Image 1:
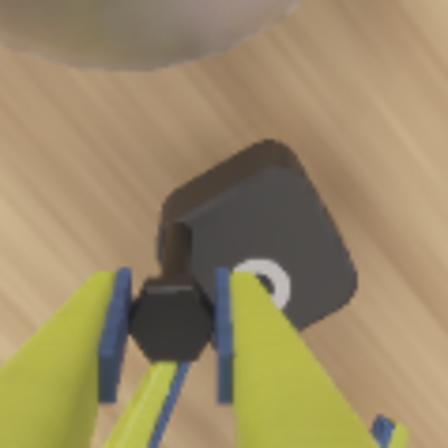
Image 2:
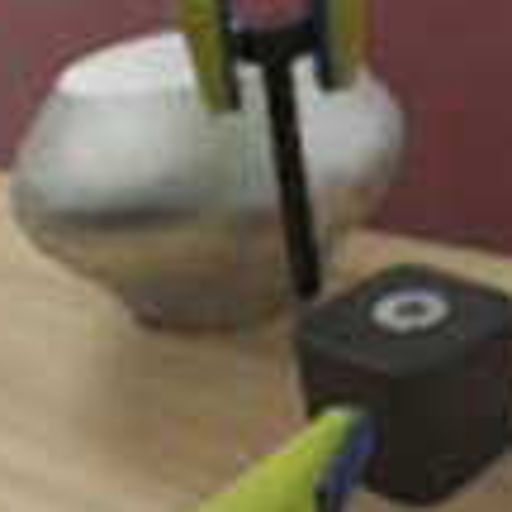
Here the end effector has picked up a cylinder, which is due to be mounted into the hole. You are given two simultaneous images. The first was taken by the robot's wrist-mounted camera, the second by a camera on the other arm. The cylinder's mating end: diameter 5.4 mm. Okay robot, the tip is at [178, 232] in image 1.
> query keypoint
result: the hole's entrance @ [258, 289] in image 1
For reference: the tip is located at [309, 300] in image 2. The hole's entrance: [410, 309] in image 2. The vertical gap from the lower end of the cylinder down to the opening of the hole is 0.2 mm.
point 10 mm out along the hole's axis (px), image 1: [260, 307]
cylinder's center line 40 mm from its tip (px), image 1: [172, 305]
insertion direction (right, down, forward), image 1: [0.00, -0.32, 0.95]
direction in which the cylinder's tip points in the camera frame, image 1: [0.00, -0.32, 0.95]
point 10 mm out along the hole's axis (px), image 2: [404, 255]
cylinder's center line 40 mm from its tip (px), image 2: [278, 76]
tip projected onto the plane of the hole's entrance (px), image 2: [309, 301]
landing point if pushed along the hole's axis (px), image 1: [178, 232]

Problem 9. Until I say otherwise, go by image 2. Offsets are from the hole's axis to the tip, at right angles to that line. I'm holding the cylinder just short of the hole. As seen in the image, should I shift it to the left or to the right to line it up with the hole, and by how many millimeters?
To the right, 17.0 mm

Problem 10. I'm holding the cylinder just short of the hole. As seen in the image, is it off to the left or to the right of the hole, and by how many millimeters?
To the left, 17.0 mm

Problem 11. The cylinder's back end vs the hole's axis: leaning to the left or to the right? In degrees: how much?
0°

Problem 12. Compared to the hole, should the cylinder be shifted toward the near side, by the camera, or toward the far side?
Toward the near side, 8.4 mm.

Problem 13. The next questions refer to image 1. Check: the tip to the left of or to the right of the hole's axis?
left

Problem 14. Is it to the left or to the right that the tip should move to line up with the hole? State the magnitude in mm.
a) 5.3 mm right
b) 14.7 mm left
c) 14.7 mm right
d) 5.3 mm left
c
